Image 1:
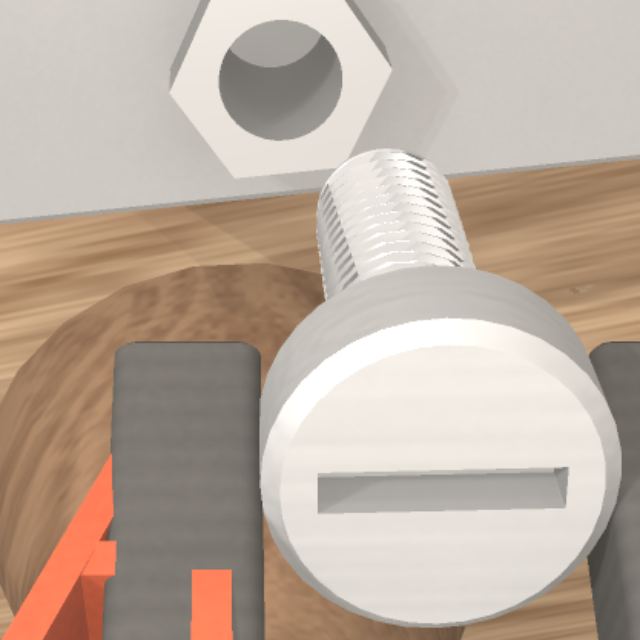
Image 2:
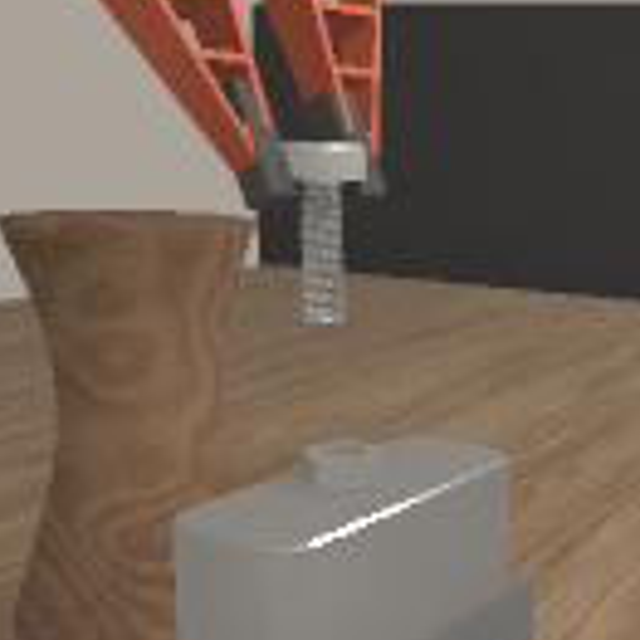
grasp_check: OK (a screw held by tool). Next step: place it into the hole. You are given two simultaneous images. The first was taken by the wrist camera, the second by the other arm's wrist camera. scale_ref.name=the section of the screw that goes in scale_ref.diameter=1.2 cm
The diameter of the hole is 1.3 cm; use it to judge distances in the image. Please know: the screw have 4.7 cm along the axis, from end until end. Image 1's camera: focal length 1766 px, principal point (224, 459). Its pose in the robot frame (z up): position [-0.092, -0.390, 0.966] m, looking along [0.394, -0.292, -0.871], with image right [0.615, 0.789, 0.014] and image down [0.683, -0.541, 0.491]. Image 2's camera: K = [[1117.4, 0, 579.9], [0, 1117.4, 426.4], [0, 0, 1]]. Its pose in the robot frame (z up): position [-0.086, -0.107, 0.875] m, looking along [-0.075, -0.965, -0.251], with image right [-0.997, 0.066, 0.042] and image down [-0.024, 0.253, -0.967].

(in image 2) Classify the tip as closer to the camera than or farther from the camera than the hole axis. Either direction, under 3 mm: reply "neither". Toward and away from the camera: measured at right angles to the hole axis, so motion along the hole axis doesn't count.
closer

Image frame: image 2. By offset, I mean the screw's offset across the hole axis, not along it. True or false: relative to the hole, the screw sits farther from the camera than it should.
False

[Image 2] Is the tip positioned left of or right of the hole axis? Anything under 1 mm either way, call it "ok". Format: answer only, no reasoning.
left

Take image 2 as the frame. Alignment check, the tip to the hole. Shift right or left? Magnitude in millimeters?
right, 5 mm

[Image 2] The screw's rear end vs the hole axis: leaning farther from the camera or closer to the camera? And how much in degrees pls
farther, 1.0°

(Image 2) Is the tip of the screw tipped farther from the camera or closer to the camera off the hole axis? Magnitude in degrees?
closer, 1.0°

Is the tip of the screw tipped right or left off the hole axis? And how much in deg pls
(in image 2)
left, 0.1°
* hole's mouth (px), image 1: (280, 81)
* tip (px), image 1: (384, 210)
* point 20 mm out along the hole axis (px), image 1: (289, 145)
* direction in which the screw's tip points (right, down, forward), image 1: [0.00, -0.50, 0.87]
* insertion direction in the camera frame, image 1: [-0.01, -0.49, 0.87]
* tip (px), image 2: (323, 320)
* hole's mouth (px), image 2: (342, 451)
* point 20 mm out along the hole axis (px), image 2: (341, 383)
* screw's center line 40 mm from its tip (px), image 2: (321, 169)
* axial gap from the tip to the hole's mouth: 39 mm
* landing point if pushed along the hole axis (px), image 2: (325, 457)
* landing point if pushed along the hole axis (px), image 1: (349, 74)
